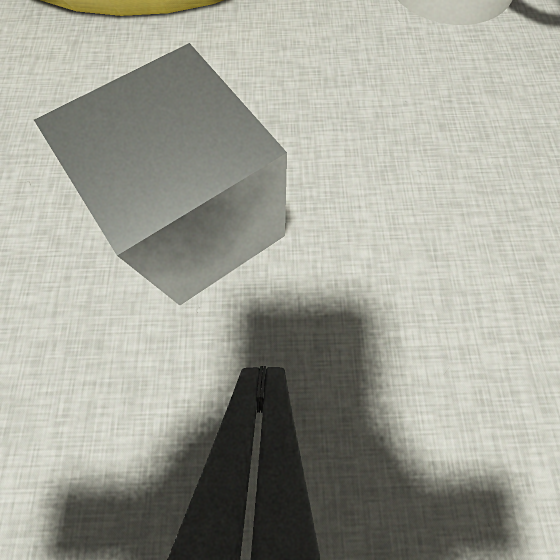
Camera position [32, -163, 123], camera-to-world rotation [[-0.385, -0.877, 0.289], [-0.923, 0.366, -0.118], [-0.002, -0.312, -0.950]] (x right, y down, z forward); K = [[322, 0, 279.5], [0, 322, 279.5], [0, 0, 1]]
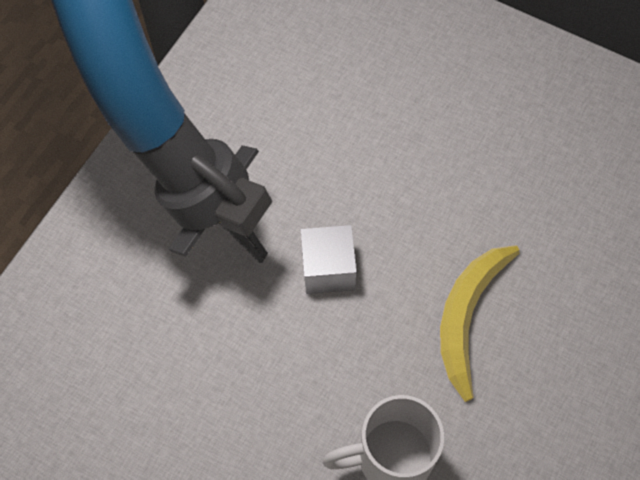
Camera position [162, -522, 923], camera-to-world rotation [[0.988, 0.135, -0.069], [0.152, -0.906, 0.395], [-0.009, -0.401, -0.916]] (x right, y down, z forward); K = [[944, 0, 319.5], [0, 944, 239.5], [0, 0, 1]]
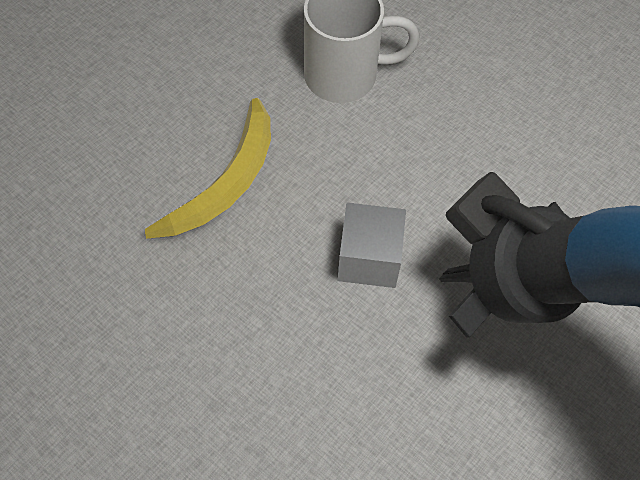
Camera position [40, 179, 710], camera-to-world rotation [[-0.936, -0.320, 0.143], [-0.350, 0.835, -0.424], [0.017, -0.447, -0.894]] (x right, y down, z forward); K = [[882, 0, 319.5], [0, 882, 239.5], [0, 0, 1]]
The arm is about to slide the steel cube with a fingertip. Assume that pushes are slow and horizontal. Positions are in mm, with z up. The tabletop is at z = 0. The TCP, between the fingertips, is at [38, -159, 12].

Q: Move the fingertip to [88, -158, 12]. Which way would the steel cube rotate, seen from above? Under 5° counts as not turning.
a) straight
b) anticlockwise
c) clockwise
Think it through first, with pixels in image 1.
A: The push goes from [263, 372] to [212, 247].
In image 1, it goes mostly up.
The center of mass is at [184, 189]. Projected to the push's height, it's at [193, 209].
The push's line passes through the center of mass.
Pushing up, through the center of mass, slides it with almost no turn.
Answer: a

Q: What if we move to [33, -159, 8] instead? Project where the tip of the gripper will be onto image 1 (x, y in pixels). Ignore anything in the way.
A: [269, 388]
